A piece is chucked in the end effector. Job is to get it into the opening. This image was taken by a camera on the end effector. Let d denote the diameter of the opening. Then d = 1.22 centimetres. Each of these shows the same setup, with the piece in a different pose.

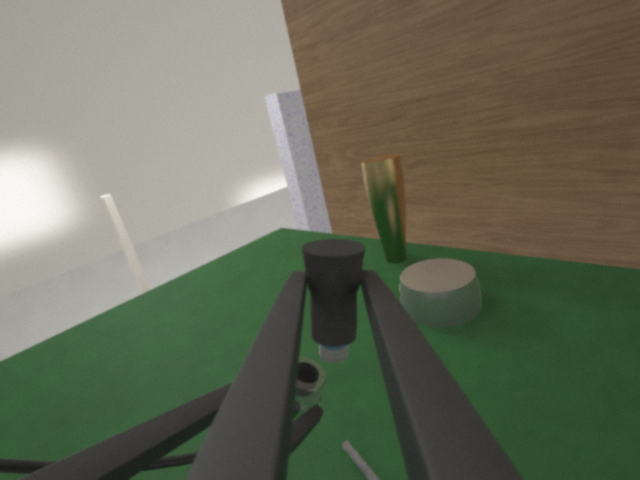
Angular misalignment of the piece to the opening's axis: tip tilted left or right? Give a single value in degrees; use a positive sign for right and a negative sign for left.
20
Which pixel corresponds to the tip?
[333, 354]
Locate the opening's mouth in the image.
[306, 372]
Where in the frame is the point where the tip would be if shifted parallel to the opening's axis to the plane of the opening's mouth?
[315, 398]
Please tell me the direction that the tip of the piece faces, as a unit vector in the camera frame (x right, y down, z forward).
[0.01, 0.97, 0.25]

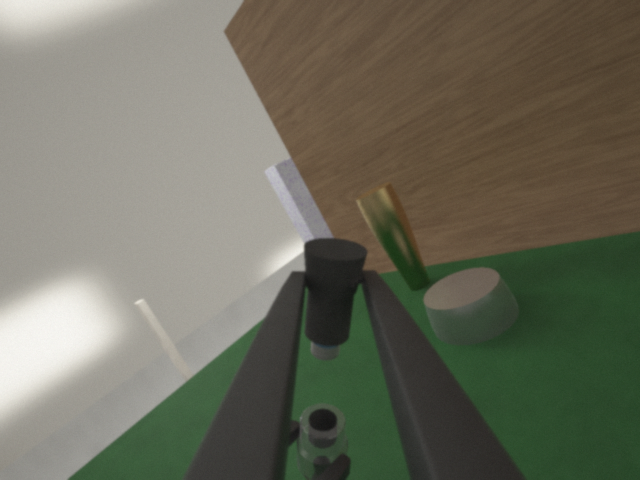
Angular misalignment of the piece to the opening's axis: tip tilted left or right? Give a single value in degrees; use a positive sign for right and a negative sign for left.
-4
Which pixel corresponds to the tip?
[324, 351]
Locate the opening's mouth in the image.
[323, 419]
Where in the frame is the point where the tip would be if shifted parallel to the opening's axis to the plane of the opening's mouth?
[323, 411]
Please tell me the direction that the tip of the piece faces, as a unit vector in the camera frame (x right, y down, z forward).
[-0.08, 0.94, 0.32]

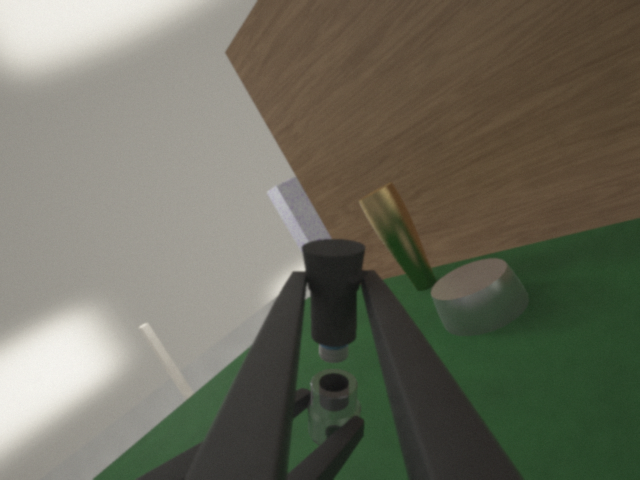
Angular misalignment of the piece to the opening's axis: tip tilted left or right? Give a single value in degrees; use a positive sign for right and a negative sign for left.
0
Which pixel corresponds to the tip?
[333, 354]
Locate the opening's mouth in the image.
[334, 382]
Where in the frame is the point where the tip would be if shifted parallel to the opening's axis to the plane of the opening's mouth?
[334, 382]
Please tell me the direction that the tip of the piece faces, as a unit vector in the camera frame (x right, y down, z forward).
[0.01, 0.97, 0.25]

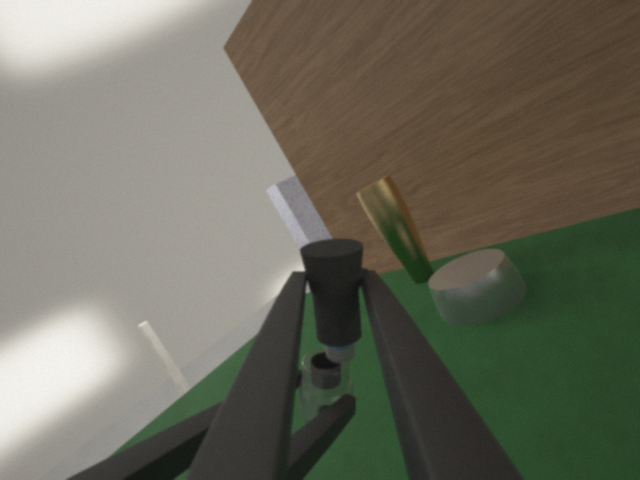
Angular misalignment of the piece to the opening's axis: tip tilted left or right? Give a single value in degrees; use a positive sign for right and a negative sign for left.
5
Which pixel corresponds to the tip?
[340, 354]
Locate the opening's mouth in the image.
[325, 360]
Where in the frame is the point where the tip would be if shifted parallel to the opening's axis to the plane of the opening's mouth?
[340, 360]
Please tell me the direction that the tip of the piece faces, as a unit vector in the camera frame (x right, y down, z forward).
[0.09, 0.96, 0.26]
